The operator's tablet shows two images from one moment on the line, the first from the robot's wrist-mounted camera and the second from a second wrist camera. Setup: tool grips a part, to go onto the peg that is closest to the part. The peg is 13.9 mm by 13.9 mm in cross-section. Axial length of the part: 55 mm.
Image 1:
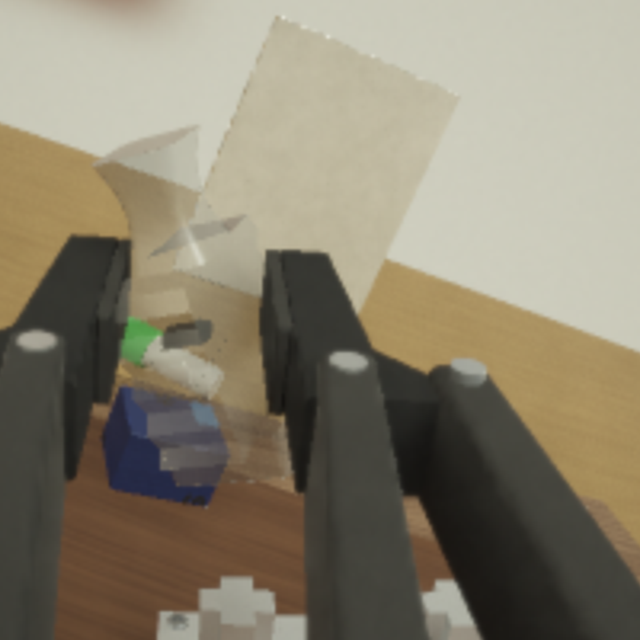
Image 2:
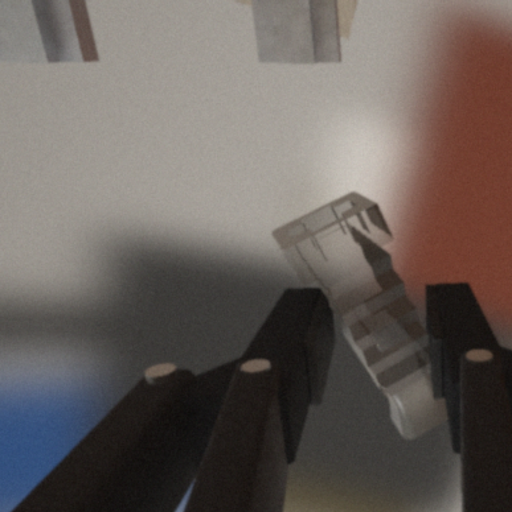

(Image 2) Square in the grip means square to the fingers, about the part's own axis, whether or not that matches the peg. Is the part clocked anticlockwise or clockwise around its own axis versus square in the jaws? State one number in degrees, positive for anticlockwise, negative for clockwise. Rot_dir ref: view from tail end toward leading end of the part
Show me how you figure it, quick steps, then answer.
Across its leading end, its midline runs from (275, 240) to (365, 196)
Square in the fingers, that would run from (276, 236) to (367, 199)
So it's rolled about 19° clockwise
So: -19
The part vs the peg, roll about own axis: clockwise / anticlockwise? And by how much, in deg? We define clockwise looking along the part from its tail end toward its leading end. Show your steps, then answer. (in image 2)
Across its leading end, its midline runs from (275, 240) to (365, 196)
Matched to the peg, that would run from (276, 236) to (367, 199)
So it's rolled about 18° clockwise
So: 18° clockwise
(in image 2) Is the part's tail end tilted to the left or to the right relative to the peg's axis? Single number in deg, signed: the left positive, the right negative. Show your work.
Leading end at (321, 218)
50 mm back along its center line: (413, 396)
If it were straight, that would be at (340, 414)
The difference has a component of 73.6 px to the right
At about 4.07 px/mm, that's 73.6 / 4.07 = 18.1 mm
Its tail end leans asin(18.1 / 50) = 21° that way, so its leading end points to the left
So: -21
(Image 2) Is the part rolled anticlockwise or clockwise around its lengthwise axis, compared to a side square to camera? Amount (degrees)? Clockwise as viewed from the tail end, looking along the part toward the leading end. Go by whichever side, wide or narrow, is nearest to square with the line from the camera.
5° clockwise
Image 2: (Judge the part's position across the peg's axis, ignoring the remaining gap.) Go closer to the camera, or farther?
Closer.
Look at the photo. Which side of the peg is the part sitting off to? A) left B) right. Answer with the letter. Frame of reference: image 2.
B
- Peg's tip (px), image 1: (237, 600)
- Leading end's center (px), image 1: (247, 449)
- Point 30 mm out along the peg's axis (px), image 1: (248, 467)
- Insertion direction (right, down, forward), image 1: [-0.11, 0.94, 0.33]
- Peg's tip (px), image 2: (301, 62)
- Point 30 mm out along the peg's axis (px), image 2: (317, 221)
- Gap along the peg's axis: 30.7 mm
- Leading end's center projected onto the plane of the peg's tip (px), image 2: (306, 61)
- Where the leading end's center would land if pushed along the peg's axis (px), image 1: (235, 583)
